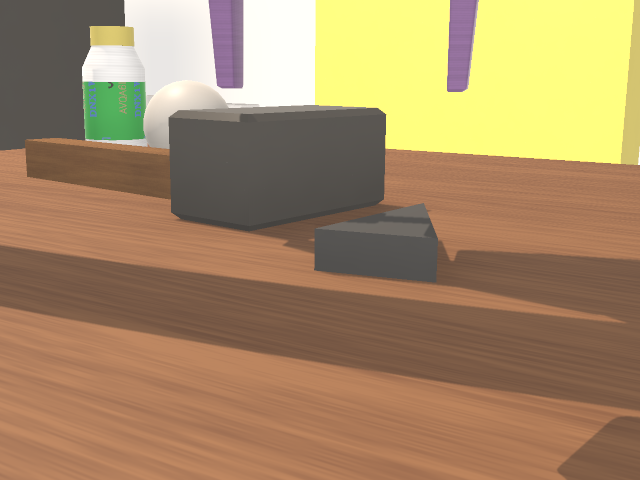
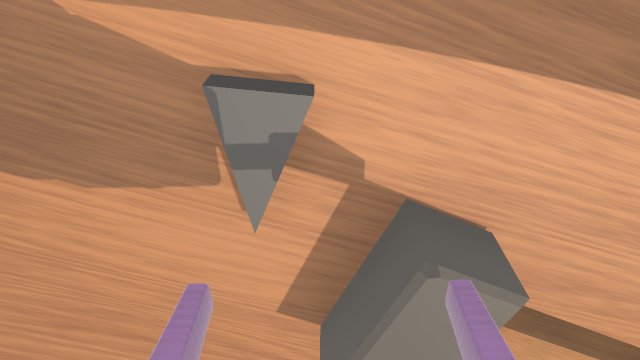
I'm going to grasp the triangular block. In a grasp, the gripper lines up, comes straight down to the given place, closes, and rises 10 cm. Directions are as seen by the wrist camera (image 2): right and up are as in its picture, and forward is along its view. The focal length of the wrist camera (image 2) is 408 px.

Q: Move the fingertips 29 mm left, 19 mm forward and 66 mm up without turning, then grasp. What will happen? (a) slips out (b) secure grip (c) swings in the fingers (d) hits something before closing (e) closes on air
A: b

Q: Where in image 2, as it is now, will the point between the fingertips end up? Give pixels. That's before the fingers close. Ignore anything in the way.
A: (252, 108)

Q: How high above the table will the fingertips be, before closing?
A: 6 mm

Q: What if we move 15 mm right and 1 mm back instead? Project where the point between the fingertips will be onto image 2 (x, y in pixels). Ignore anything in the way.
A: (372, 293)

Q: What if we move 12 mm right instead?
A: (362, 292)

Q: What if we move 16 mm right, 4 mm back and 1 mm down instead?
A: (376, 299)

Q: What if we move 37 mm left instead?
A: (219, 292)

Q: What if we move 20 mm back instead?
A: (329, 312)

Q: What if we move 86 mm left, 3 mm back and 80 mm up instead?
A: (68, 52)

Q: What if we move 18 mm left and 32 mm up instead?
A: (276, 197)

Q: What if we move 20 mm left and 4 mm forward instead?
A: (271, 290)
